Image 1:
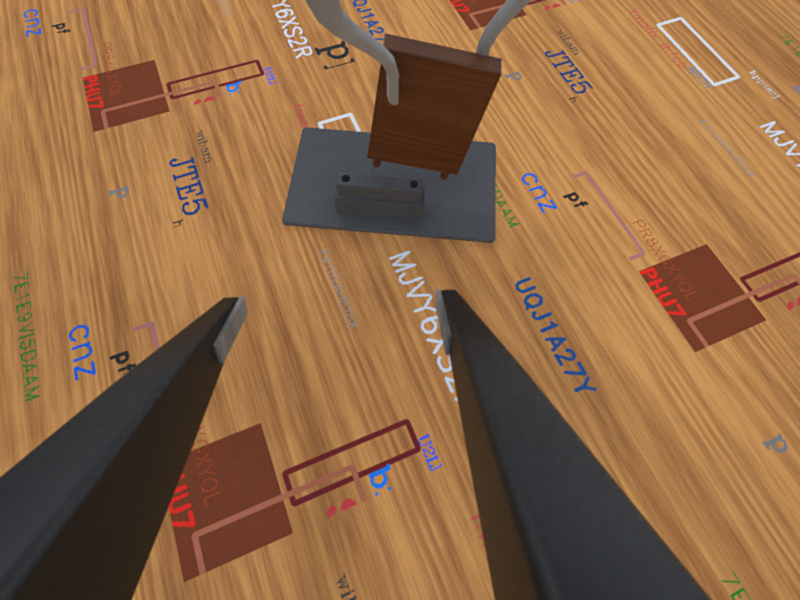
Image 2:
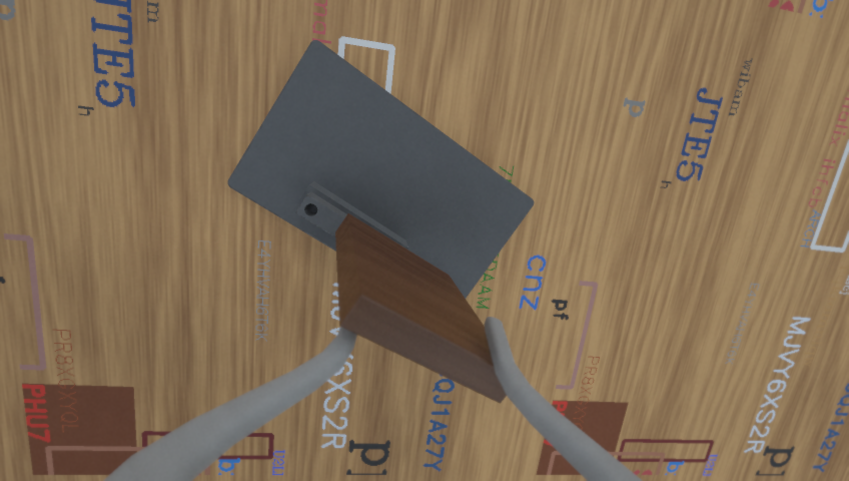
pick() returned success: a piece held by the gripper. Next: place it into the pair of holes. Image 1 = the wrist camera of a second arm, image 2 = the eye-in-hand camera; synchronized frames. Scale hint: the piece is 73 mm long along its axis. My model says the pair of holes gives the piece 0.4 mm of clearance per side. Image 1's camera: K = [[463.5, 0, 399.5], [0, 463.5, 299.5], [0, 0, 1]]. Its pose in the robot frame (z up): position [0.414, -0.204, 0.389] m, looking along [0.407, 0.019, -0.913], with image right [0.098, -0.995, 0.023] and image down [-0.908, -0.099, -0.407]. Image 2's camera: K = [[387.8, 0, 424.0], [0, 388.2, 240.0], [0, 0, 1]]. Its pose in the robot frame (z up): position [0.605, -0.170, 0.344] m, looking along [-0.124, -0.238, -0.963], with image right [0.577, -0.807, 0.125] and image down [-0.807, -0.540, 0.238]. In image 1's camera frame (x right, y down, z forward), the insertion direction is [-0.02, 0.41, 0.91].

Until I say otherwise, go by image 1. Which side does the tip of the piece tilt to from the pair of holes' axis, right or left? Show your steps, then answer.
Tip at (410, 171)
50 mm back along its center line: (430, 98)
If it were straight, that would be at (415, 94)
The difference has a component of 15.9 px right
At about 2.32 px/mm, that's 15.9 / 2.32 = 6.9 mm
Its back end leans asin(6.9 / 50) = 8° that way, so its tip points left
So: Left
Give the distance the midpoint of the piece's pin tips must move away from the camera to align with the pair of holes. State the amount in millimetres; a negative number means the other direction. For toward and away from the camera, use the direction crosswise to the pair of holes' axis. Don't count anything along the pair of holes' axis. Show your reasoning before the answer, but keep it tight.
Image 1: tip at (410, 171), pair of holes at (379, 181)
Image 2: tip at (391, 246), pair of holes at (351, 234)
Let g be the gap along the axis, d the offset away from image 1's camera, and s the offset to the right in image 1
s ≈ 16.0 mm
In image 1 it looks 5.0 mm out along the axis: 0.62 g + 0.78 d - 0.04 s = 5.0
In image 2 it looks 0.6 mm out along the axis: 0.23 g - 0.94 d + 0.24 s = 0.6
Solving: g = 3.6 mm, d = 4.3 mm
So: -4.3
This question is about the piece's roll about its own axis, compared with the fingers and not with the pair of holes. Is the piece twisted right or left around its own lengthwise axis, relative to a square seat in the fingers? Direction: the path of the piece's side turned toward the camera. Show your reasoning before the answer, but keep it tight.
Across its tip, its midline runs from (372, 164) to (447, 177)
Square in the fingers, that would run from (373, 177) to (444, 164)
So it's rolled about 24° left
So: Left
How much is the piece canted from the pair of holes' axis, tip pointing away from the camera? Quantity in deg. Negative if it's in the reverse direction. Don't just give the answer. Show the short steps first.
If it were straight, the piece would be seen about 40° from end-on
It's seen about 39° from end-on
Its back end leans 40 - 39 = 1° towards the camera, so its tip points away from the camera
So: 1
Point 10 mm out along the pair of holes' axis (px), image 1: (379, 168)
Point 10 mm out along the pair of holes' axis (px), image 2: (349, 240)
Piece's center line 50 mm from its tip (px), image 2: (417, 307)
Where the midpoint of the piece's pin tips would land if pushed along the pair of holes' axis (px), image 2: (391, 244)
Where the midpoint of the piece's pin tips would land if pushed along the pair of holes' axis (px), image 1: (409, 175)
